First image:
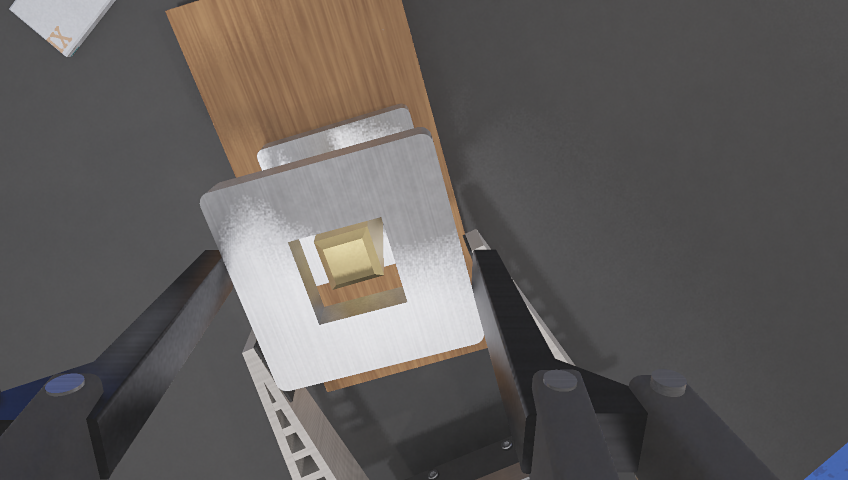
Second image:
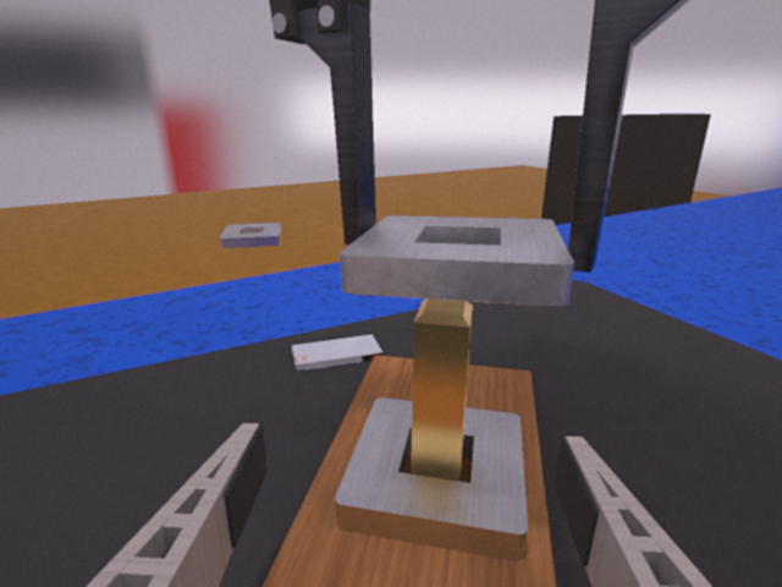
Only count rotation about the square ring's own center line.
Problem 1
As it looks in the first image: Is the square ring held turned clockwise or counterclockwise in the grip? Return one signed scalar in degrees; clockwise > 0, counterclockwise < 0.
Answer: -16
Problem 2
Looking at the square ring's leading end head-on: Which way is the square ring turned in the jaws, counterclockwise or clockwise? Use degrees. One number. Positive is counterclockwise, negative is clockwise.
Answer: -16
